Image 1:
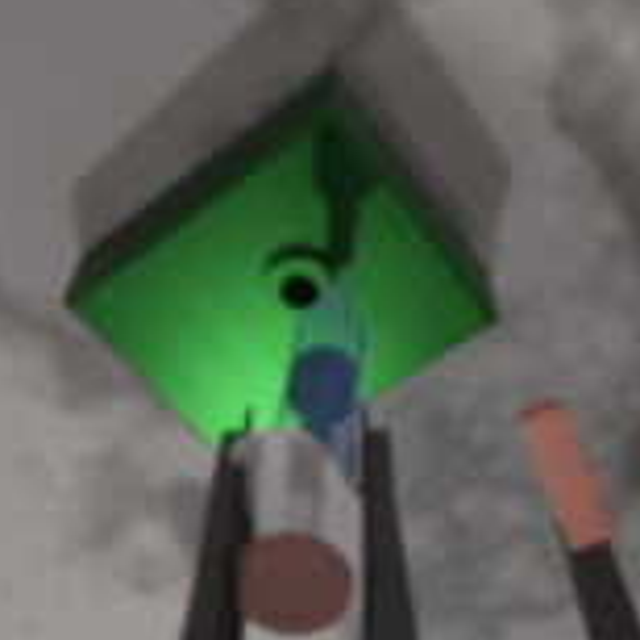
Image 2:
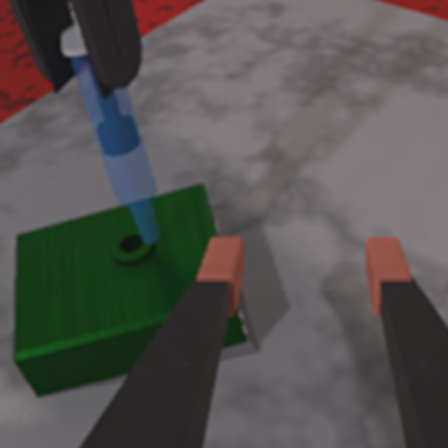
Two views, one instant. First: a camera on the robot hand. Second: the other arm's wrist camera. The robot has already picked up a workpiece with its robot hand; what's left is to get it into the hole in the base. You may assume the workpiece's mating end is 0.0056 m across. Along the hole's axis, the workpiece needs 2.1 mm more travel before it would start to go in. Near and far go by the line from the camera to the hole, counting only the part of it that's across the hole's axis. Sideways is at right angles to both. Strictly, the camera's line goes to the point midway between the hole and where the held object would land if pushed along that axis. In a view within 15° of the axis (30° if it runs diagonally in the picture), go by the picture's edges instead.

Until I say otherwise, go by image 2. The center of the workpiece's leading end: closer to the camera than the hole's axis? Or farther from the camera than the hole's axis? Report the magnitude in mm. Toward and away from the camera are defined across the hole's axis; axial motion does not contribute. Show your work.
Image 2: leading end at (151, 238), hole at (131, 243)
Image 1: leading end at (337, 290), hole at (299, 292)
Let g be the gap along the axis, d the offset away from image 2's camera, and s the offset to the right in image 2
s ≈ 5.7 mm
In image 2 it looks -0.7 mm out along the axis: 0.75 g + 0.66 d - 0.01 s = -0.7
In image 1 it looks -0.8 mm out along the axis: 0.5 g - 0.56 d - 0.66 s = -0.8
Solving: g = 2.1 mm, d = -3.4 mm
=> 3.4 mm closer
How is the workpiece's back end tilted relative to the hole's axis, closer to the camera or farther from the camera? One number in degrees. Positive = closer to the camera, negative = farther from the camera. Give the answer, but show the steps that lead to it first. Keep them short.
Leading end at (151, 238)
30 mm back along its center line: (120, 142)
If it were straight, that would be at (120, 150)
The difference has a component of 7.6 px farther from the camera
At about 2.3 px/mm, that's 7.6 / 2.3 = 3.3 mm
Its back end leans asin(3.3 / 30) = 6° that way, so its leading end points closer to the camera
=> -6
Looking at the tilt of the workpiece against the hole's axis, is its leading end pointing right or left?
Left
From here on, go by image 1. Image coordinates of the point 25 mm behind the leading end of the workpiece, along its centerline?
(326, 362)
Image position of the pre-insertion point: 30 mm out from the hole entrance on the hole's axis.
(292, 397)
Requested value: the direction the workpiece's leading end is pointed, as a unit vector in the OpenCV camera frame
[0.06, -0.51, 0.86]
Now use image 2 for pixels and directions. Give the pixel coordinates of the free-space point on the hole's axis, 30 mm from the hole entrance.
(98, 157)
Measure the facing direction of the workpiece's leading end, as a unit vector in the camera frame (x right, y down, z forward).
[0.15, 0.83, 0.54]
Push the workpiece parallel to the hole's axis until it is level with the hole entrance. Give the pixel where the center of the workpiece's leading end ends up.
(153, 243)
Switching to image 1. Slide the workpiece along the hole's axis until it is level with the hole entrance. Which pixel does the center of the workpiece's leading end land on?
(337, 284)
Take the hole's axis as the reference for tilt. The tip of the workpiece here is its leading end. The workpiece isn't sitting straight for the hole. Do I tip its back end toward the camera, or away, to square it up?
Away
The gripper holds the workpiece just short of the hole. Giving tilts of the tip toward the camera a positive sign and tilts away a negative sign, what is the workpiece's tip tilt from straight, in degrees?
-5°
